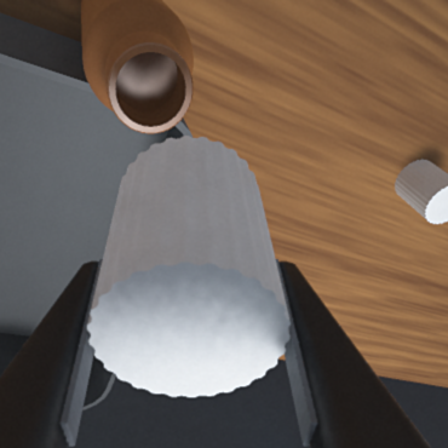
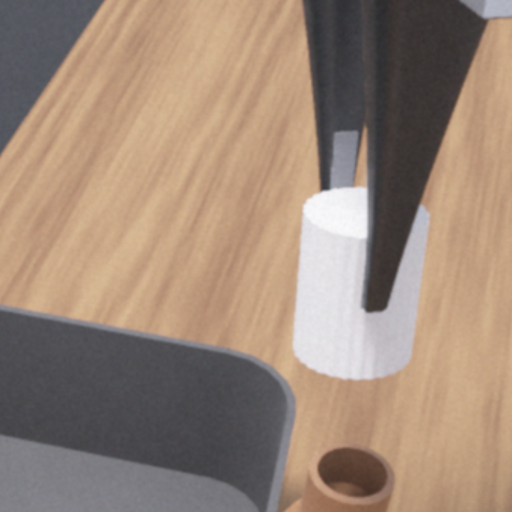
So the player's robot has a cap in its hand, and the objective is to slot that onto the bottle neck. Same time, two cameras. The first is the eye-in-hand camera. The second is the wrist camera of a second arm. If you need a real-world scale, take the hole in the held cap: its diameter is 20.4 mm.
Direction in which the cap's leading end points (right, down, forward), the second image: [0.00, 0.84, 0.55]
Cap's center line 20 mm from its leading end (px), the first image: (189, 280)
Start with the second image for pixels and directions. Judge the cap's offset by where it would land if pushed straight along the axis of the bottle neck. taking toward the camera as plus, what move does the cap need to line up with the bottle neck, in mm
-4 mm
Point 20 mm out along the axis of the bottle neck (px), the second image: (368, 408)
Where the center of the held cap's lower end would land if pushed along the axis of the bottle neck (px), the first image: (158, 124)
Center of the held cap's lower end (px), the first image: (189, 203)
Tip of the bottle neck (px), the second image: (352, 472)
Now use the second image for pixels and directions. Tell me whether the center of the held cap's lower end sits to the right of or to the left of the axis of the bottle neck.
Left
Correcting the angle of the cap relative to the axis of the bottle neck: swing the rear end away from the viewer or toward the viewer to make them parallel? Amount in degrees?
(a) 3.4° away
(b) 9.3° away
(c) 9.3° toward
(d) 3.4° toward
c
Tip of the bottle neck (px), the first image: (151, 91)
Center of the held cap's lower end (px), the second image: (351, 349)
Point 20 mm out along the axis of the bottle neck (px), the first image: (164, 122)
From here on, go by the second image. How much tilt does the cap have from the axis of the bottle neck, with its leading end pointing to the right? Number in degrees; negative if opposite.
+6.0
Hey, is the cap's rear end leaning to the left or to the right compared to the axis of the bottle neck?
Left
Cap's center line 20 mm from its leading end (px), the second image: (360, 262)
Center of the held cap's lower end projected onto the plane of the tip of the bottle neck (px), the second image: (322, 478)
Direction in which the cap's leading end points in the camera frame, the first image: [0.00, -0.67, 0.74]
